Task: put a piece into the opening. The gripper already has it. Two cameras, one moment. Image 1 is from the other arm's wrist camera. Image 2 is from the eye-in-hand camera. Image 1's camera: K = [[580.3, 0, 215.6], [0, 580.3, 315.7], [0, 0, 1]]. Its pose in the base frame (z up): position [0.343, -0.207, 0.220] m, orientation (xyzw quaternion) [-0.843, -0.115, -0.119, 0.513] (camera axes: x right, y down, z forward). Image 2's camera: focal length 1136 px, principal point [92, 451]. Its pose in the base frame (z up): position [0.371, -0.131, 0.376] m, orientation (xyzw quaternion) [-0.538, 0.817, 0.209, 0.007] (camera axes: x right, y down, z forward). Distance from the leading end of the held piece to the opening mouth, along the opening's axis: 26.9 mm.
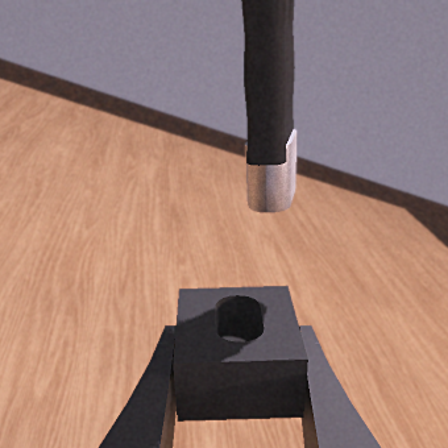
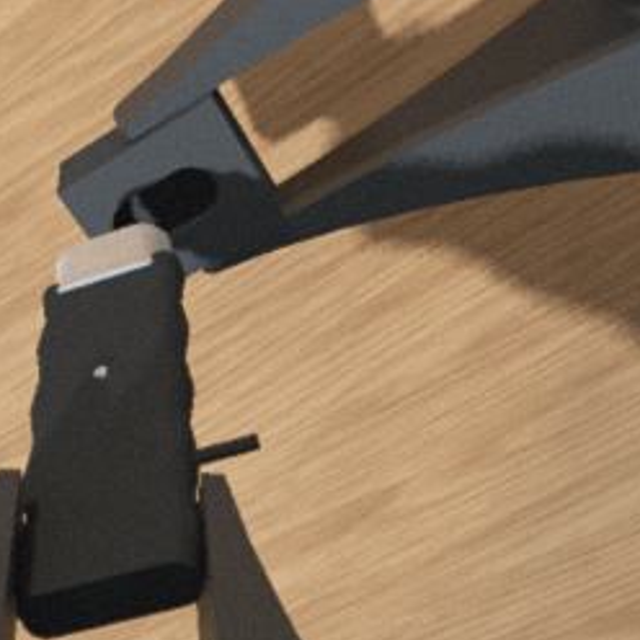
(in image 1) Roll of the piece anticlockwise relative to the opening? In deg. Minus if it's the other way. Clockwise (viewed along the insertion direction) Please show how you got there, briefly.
Across its leading end, its midline runs from [252, 198] to [292, 198]
Matched to the opening, that would run from [252, 200] to [292, 197]
So it's rolled about 13° clockwise
Final answer: -13
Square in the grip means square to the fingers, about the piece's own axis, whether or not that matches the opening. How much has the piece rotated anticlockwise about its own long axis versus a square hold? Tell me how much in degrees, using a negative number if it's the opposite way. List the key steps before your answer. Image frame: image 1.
Across its leading end, its midline runs from [252, 198] to [292, 198]
Square in the fingers, that would run from [255, 196] to [290, 201]
So it's rolled about 21° anticlockwise
Final answer: 21
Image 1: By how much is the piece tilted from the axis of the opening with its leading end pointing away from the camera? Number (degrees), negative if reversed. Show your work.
If it were straight, the piece would be seen about 71° from end-on
It's seen about 72° from end-on
Its back end leans 72 - 71 = 1° further from the camera, so its leading end points nearer to the camera
Final answer: -1
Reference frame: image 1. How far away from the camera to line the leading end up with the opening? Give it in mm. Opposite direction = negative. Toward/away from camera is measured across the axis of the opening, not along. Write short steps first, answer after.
Image 1: leading end at [272, 198], opening at [238, 317]
Image 2: leading end at [113, 256], opening at [164, 209]
Let g be the gap along the axis, d the offset away from image 1's camera, and s the offset to the right in image 1
s ≈ 7.5 mm
In image 1 it looks 26.5 mm out along the axis: 0.86 g + 0.51 d - 0.02 s = 26.5
In image 2 it looks -9.2 mm across the axis (right is positive): -0.92 d - 0.39 s = -9.2
Solving: g = 26.9 mm, d = 6.8 mm
Final answer: -6.8
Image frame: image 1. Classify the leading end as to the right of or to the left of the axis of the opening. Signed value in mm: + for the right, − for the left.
7.5
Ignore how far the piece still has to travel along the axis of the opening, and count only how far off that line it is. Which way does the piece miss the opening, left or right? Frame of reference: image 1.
right
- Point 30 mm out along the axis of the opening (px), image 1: [238, 195]
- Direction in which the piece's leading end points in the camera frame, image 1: [0.06, 0.87, 0.48]
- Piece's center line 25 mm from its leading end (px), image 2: [112, 337]
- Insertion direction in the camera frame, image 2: [0.02, -0.59, 0.81]
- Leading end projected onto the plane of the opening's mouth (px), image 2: [114, 192]
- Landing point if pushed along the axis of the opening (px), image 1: [269, 303]
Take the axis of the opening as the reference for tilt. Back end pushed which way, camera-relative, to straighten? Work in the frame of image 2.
Toward the camera.
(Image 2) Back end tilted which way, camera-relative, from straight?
Away from the camera.
